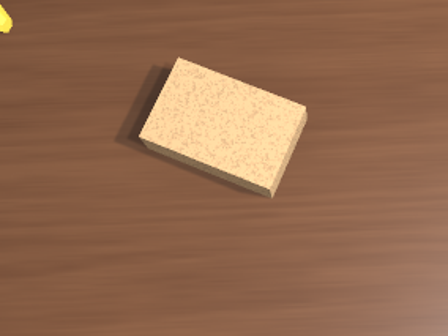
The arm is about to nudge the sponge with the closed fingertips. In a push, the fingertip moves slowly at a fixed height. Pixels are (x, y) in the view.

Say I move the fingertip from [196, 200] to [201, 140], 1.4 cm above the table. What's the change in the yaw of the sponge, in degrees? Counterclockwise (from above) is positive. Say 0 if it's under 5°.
-30
